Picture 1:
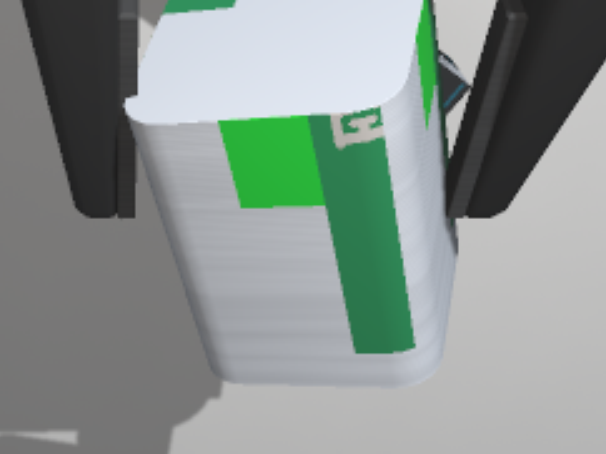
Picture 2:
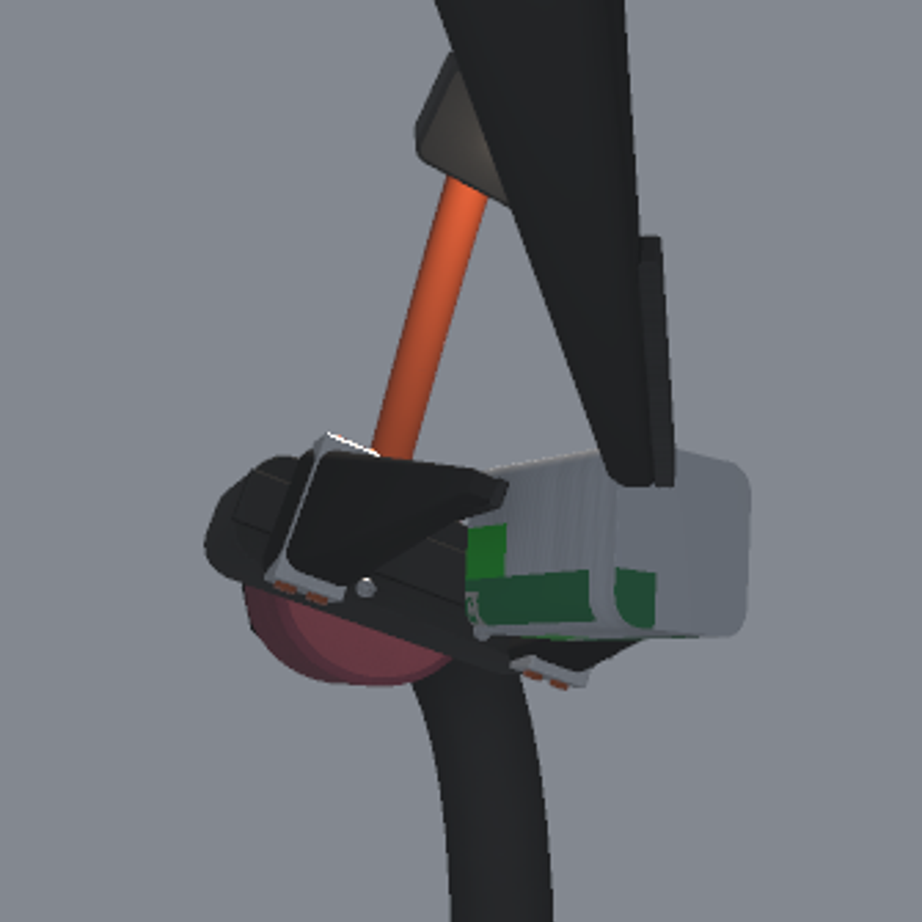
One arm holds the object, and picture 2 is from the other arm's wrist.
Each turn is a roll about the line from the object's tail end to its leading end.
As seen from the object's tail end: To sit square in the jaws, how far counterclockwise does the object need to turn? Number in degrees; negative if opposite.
16

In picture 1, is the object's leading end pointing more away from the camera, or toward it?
Away

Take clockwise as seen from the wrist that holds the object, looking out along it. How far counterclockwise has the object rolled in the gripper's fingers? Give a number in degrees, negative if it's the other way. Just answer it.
-16

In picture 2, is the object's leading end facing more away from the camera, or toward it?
Toward

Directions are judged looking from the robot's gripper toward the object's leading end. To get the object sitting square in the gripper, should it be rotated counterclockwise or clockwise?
Counterclockwise

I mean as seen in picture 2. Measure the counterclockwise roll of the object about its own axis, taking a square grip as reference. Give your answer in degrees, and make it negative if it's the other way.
16
